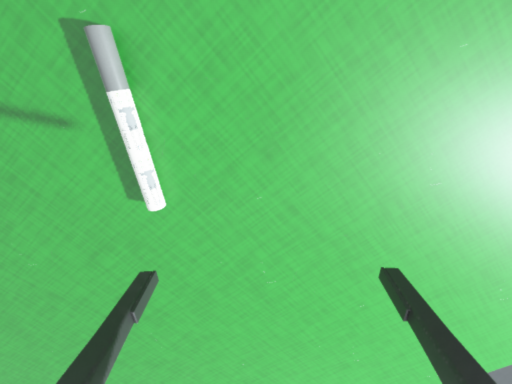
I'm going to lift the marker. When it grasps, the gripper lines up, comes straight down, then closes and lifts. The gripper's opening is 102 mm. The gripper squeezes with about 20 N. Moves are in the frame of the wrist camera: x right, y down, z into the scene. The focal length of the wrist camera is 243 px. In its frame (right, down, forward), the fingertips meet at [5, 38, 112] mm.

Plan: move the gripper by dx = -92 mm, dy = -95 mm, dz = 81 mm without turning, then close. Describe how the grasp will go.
It's held firmly, and lifts cleanly.
